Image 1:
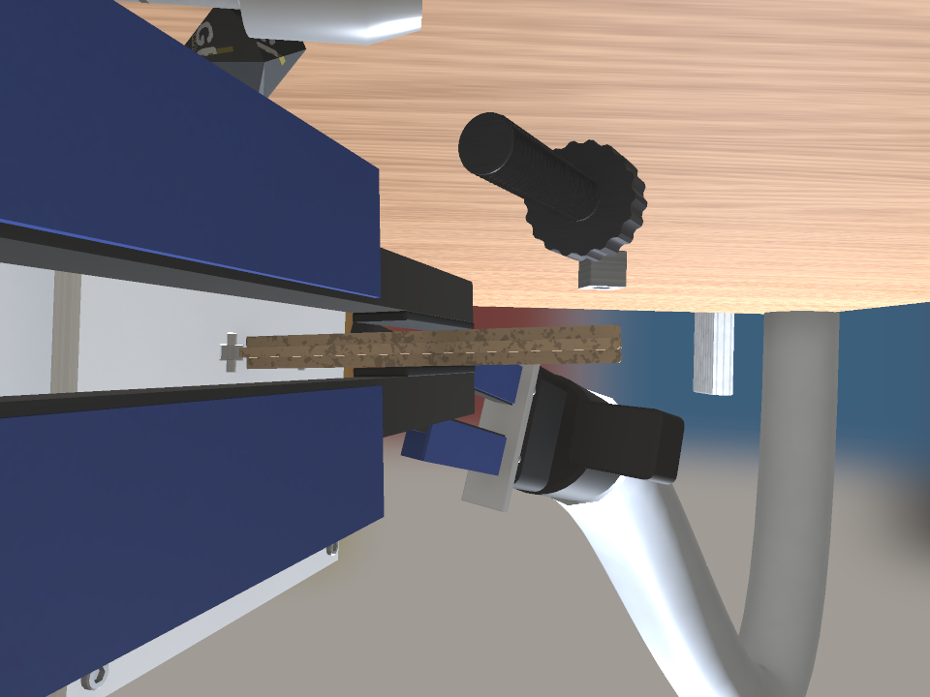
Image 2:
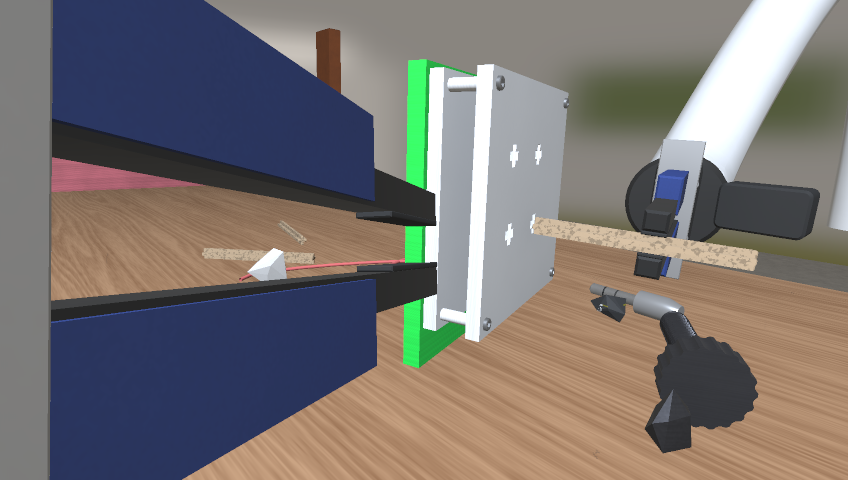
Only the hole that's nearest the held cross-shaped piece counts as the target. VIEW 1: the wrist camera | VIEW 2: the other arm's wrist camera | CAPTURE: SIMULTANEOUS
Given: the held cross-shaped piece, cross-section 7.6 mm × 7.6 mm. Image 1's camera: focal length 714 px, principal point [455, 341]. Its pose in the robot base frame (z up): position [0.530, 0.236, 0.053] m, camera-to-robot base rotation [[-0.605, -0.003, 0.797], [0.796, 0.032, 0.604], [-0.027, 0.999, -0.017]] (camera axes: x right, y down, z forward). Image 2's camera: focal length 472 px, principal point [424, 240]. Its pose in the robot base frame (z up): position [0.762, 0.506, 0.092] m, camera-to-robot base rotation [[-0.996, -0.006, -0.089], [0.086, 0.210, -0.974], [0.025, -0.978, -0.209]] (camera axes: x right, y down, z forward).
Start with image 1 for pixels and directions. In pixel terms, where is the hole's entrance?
[231, 352]
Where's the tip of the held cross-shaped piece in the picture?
[248, 352]
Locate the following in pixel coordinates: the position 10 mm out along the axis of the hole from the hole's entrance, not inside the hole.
[270, 353]
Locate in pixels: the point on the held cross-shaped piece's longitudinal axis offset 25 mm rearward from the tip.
[345, 350]
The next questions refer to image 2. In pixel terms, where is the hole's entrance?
[533, 223]
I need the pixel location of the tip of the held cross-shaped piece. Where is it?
[534, 225]
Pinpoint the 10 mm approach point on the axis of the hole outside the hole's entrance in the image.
[554, 226]
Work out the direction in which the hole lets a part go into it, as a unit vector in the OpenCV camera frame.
[-0.86, -0.13, 0.49]
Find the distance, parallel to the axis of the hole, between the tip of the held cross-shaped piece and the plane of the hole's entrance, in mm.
2 mm
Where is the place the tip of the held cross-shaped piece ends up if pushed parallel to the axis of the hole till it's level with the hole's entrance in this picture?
[530, 224]
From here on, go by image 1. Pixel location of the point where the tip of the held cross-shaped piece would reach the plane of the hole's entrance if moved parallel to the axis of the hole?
[241, 352]
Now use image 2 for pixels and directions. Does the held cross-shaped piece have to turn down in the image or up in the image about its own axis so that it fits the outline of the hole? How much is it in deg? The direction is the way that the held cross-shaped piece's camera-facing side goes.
0.0 deg
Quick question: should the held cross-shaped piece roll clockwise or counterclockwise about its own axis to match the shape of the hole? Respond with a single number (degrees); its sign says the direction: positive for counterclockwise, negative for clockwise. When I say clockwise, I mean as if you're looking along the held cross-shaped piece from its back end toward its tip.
0.0
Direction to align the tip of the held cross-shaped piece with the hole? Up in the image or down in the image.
up
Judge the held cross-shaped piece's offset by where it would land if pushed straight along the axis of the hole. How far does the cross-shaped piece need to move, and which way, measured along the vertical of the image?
1 mm toward the top
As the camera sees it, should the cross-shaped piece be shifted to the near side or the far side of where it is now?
the far side
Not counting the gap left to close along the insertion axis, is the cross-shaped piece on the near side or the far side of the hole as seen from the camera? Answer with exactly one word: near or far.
near
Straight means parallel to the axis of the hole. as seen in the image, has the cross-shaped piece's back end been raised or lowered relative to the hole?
it's been lowered.
